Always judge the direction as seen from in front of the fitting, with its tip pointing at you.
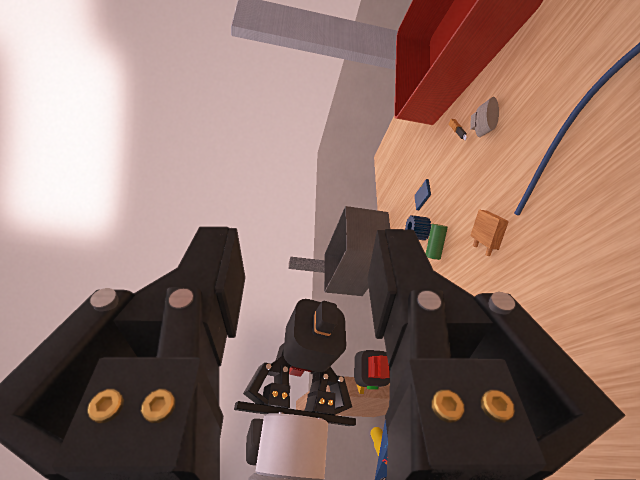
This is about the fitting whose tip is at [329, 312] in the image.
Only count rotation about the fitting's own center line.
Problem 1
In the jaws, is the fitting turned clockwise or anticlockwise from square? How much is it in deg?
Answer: 2 degrees clockwise
